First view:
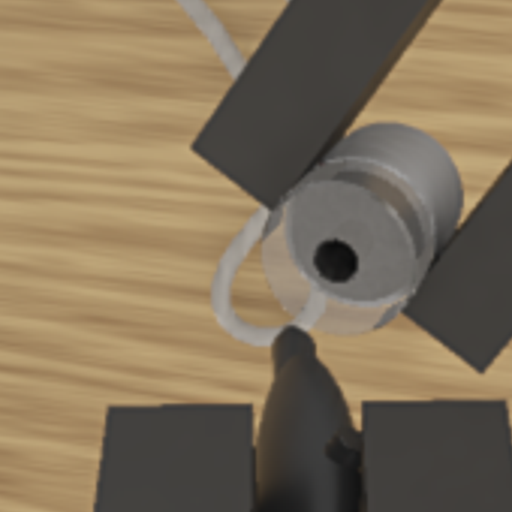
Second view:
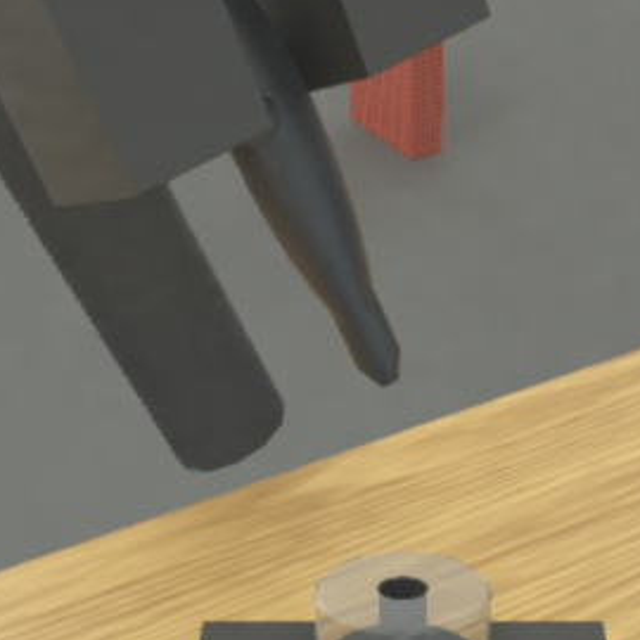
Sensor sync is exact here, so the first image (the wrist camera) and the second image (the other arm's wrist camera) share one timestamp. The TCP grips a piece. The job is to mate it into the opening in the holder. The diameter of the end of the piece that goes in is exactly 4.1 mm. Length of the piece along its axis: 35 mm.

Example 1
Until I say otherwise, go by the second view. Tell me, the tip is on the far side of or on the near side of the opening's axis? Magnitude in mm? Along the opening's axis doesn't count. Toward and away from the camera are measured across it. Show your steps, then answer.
The second view: tip at (389, 381), opening at (402, 588)
The first view: tip at (292, 333), opening at (336, 261)
Let g be the gap along the axis, d the offset away from the second view's camera, and s the offset to the right in the second view
s ≈ -1.2 mm
In the second view it looks 17.7 mm out along the axis: 0.89 g + 0.46 d = 17.7
In the first view it looks 7.7 mm out along the axis: 0.44 g + 0.9 d + 0.05 s = 7.7
Solving: g = 20.6 mm, d = -1.5 mm
Answer: Near side, 1.5 mm
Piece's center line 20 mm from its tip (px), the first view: (304, 471)
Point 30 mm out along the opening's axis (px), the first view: (241, 376)
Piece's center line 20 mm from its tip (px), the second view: (284, 154)
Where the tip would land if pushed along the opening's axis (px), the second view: (390, 595)
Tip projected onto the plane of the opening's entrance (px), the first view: (352, 258)

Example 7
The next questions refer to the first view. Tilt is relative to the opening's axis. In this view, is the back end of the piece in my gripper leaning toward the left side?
No

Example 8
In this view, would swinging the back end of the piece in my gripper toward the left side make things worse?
No
